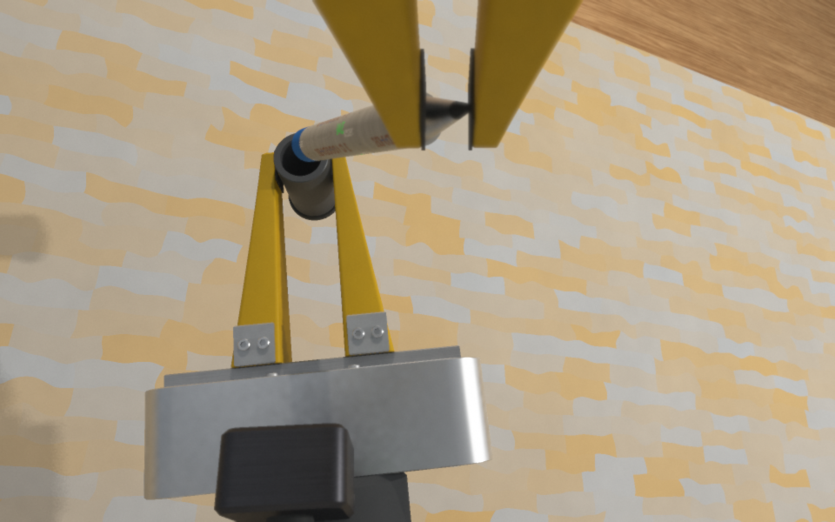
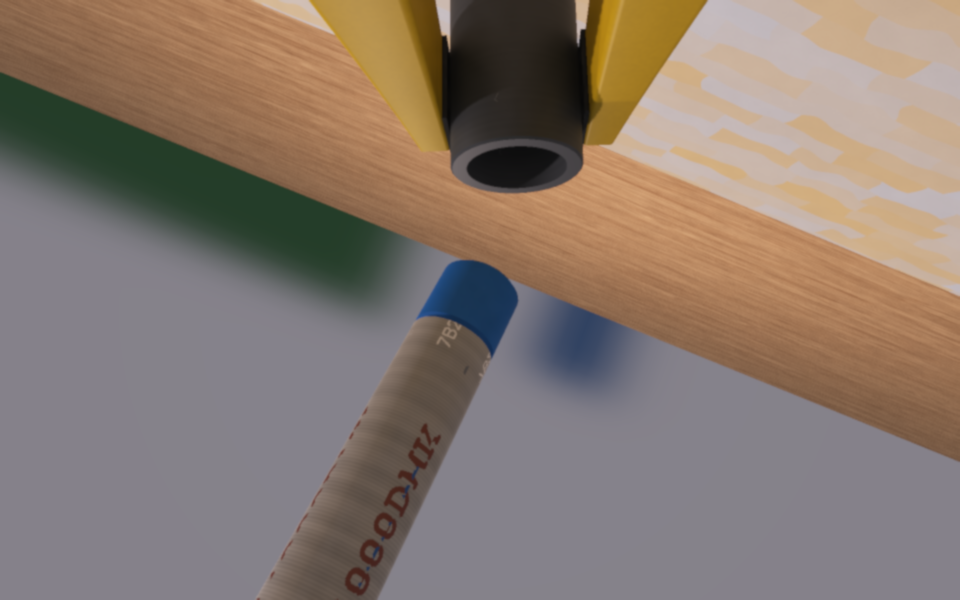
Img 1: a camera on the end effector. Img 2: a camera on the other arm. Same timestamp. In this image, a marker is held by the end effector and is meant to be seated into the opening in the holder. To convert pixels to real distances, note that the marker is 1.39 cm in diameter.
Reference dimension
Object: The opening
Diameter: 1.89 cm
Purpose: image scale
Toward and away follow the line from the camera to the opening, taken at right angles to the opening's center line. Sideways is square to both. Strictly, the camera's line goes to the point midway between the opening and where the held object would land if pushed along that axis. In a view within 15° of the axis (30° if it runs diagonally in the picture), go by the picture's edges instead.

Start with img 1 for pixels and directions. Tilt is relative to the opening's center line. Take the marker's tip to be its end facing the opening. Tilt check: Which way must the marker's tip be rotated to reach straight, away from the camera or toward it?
The tip must be rotated 29° toward the camera.
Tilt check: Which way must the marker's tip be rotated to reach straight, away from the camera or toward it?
The tip must be rotated 29° toward the camera.
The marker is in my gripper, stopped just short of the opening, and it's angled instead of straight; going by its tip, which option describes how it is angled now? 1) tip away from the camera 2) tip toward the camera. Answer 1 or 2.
1
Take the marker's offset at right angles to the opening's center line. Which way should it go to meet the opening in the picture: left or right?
Left
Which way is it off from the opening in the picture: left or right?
Right
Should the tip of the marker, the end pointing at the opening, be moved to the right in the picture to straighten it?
Yes
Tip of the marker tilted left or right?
Left
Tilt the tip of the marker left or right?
Right
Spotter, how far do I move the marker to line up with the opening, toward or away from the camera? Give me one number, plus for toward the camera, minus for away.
-7.8 mm
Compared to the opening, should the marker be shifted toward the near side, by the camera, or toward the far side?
Toward the far side, 7.8 mm.
